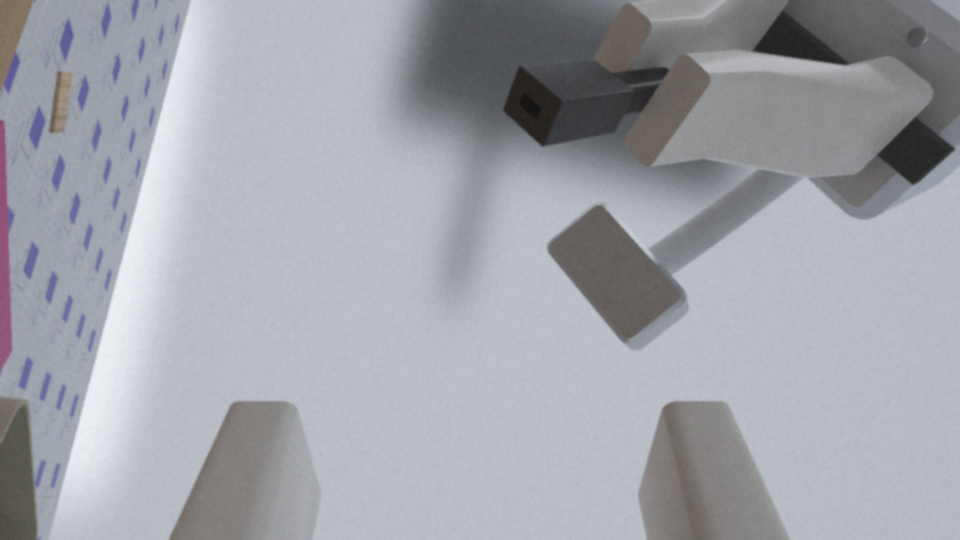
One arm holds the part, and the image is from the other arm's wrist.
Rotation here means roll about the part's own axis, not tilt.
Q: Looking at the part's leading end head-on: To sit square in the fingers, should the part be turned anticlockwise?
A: no
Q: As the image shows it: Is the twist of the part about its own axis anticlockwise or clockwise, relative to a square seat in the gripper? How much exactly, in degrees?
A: anticlockwise, 6 degrees
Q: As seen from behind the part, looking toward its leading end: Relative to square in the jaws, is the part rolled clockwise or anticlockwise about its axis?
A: clockwise
